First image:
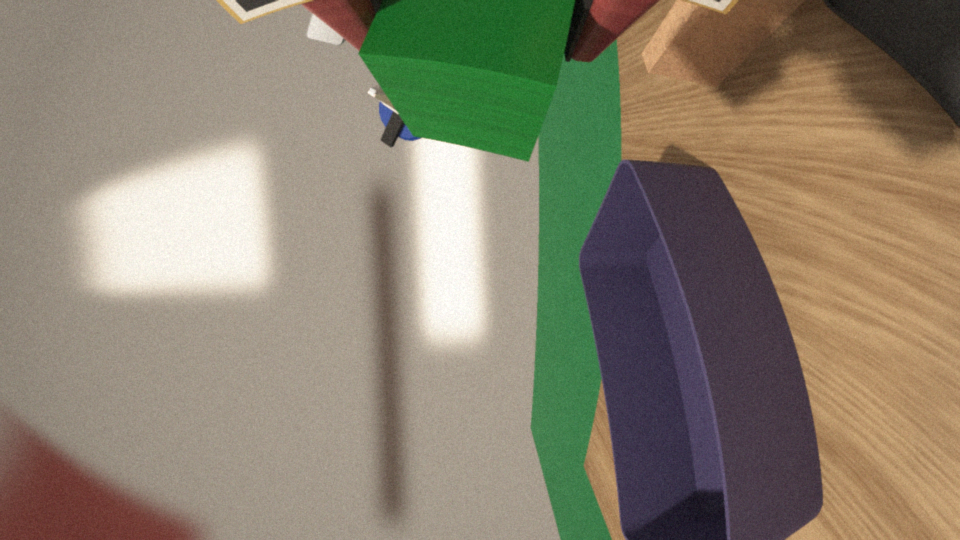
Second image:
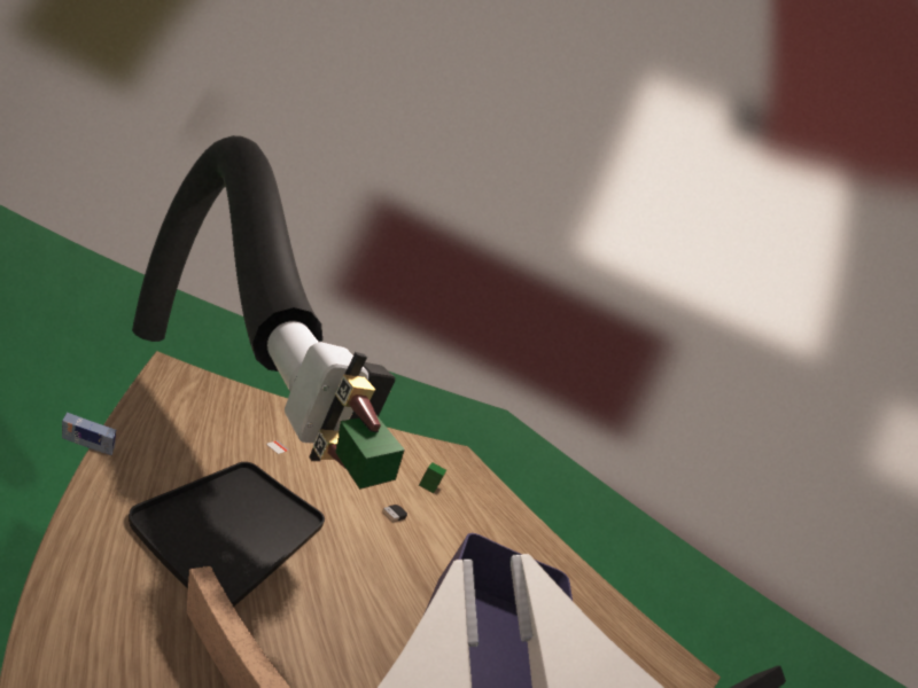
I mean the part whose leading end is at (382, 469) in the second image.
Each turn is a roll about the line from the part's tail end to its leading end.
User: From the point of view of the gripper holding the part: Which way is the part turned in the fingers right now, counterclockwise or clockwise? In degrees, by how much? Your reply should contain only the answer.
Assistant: 15° clockwise
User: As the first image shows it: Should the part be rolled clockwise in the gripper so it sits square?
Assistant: No
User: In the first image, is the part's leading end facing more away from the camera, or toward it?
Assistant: Away
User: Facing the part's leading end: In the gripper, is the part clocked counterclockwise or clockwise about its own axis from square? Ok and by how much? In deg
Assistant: 15° counterclockwise
